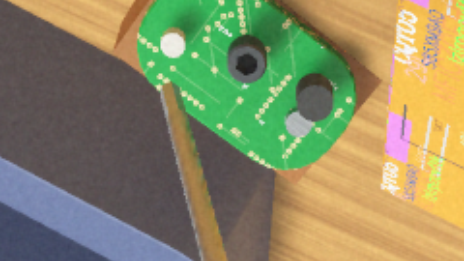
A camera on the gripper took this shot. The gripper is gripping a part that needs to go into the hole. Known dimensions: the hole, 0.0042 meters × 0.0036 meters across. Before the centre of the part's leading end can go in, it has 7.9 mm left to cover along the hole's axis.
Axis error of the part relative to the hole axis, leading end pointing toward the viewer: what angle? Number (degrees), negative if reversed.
+8
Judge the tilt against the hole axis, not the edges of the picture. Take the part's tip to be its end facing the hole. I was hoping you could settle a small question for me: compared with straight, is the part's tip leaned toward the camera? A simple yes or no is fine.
Yes
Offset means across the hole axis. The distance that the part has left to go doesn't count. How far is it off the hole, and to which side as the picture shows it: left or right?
12.9 mm to the left
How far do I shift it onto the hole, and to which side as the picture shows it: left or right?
12.9 mm to the right
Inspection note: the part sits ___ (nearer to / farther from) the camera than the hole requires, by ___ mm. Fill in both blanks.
Farther from, 3.6 mm
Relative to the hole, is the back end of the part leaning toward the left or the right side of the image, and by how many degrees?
Toward the right side, 12 degrees
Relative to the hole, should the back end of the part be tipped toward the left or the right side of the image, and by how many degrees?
Toward the left side, 12 degrees
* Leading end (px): (169, 90)
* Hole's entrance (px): (246, 64)
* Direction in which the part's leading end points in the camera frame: [-0.20, -0.69, 0.70]
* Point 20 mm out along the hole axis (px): (245, 105)
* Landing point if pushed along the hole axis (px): (172, 74)
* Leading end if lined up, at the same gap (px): (246, 79)
